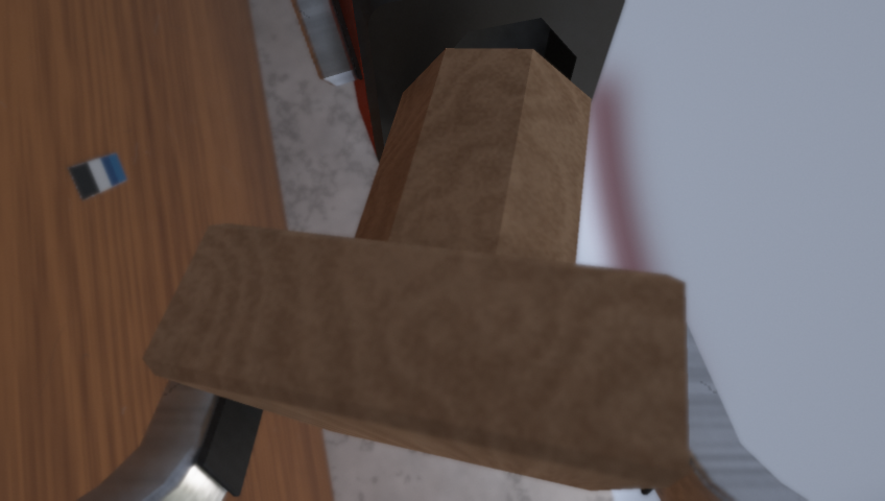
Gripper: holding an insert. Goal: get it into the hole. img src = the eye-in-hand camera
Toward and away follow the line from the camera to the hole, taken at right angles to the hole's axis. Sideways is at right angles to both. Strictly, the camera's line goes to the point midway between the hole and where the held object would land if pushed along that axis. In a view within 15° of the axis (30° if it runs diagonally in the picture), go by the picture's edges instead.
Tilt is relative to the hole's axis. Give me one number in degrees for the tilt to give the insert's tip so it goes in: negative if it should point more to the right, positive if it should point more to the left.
+31°

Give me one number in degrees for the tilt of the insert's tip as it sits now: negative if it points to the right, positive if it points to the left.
-31°

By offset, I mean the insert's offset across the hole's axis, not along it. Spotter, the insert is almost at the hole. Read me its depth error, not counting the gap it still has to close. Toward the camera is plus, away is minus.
+5.3 mm

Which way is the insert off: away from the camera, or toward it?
toward

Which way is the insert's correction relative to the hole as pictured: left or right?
Right

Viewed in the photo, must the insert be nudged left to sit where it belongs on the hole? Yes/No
No

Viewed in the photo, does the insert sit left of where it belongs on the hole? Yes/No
Yes
